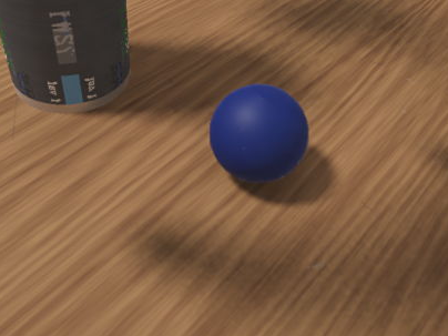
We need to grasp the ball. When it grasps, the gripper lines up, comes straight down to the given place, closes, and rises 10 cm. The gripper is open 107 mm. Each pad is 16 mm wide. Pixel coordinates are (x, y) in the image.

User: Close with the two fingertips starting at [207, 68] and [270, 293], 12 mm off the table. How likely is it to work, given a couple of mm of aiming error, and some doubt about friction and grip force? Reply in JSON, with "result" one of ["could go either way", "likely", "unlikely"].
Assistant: {"result": "likely"}
